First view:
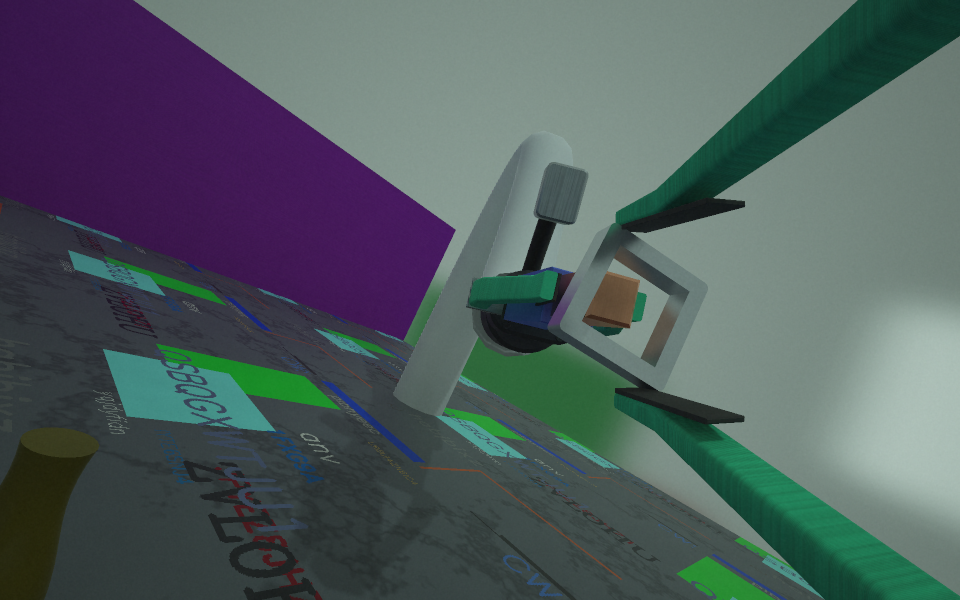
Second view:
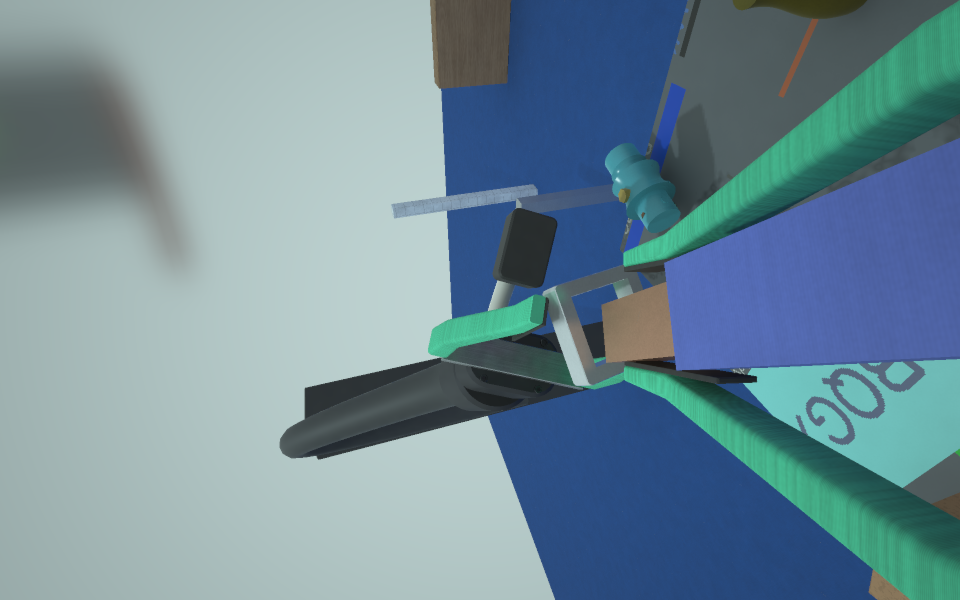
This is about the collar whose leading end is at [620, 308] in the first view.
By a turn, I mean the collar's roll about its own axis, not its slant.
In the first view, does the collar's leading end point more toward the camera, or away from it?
Away

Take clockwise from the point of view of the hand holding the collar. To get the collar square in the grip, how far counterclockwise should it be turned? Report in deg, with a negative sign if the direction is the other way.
31
